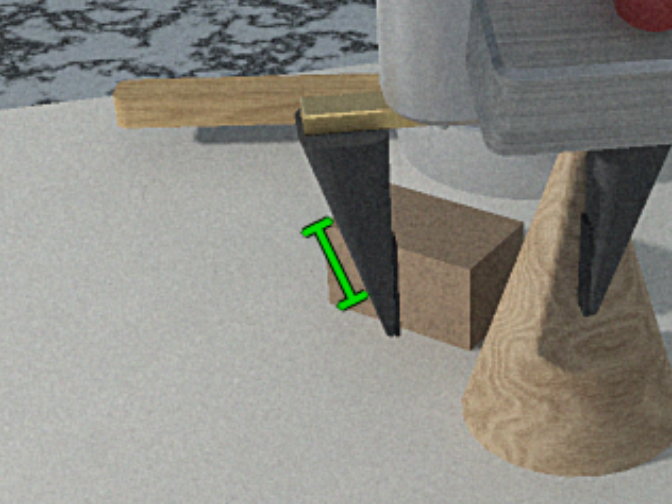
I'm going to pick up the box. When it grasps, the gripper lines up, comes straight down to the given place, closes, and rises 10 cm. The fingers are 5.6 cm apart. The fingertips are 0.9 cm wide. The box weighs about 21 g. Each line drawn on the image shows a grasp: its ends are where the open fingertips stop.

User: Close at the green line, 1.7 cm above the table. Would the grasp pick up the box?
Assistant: No
